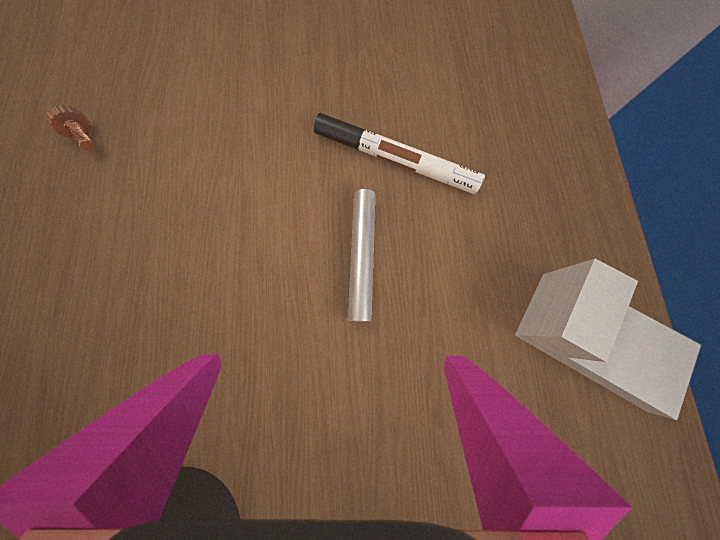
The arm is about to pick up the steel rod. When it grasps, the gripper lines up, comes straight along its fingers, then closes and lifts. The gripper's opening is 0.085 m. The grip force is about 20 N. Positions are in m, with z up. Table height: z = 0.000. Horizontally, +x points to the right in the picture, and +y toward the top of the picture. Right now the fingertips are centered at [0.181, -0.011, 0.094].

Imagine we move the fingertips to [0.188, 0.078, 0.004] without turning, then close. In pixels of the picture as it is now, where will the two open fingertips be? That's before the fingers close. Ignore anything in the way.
[300, 227] and [410, 228]

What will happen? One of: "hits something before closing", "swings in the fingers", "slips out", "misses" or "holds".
holds
